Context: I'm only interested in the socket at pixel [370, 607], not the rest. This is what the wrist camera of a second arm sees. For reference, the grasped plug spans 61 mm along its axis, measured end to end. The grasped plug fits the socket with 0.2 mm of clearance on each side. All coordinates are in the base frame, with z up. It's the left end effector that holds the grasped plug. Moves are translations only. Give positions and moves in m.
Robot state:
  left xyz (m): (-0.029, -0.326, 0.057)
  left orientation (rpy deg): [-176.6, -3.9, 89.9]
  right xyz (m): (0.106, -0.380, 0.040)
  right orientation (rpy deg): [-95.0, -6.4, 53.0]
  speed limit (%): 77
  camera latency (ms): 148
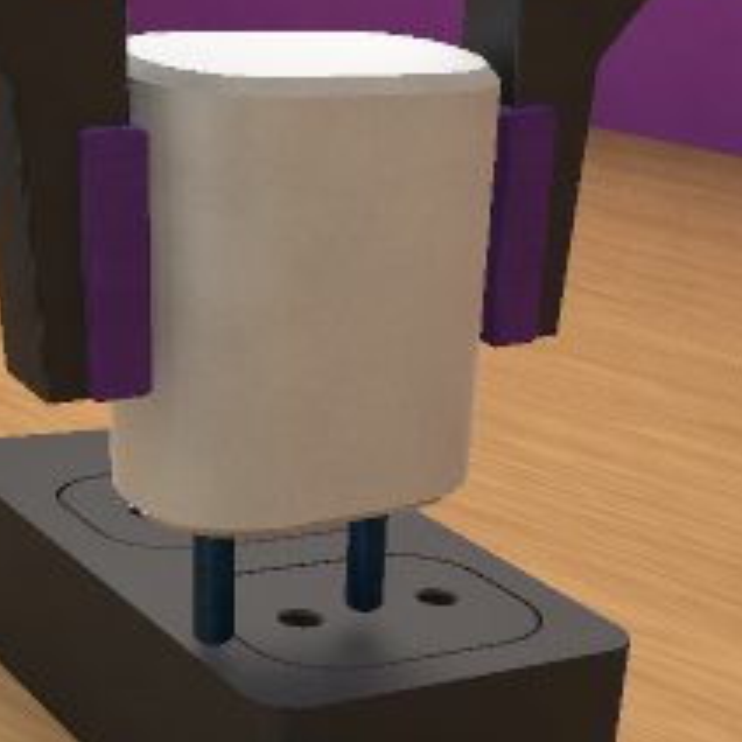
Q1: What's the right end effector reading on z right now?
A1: 0.040

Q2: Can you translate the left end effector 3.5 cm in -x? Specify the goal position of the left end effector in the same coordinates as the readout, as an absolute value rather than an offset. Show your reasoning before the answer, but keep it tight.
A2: Now at (-0.029, -0.326, 0.057)
Move by (-0.035, 0.000, 0.000)
x: -0.029 - 0.035 = -0.064
y: -0.326 + 0.000 = -0.326
z: 0.057 + 0.000 = 0.057
Final answer: (-0.064, -0.326, 0.057)

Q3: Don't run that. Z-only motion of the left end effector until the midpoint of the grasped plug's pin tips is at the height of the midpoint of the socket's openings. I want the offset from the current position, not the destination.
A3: (0.000, 0.000, -0.002)
